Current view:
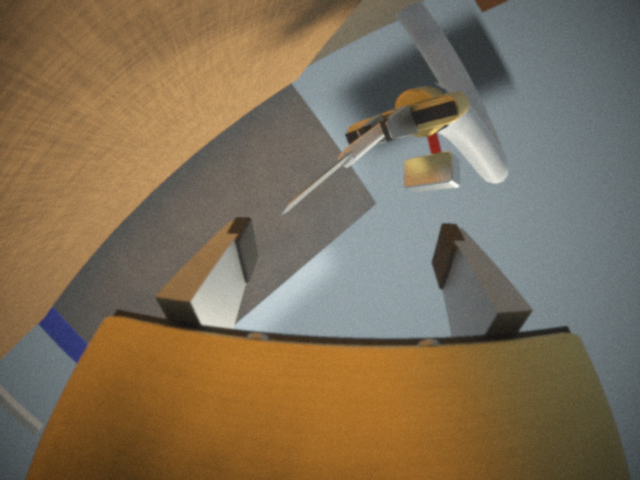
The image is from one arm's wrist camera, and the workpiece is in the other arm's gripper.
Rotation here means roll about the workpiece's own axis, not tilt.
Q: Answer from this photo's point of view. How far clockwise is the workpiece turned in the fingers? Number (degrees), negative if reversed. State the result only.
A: -26
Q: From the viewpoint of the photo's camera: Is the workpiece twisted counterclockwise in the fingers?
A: Yes
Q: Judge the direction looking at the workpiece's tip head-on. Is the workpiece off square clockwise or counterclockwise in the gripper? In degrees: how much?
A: Counterclockwise, 26°
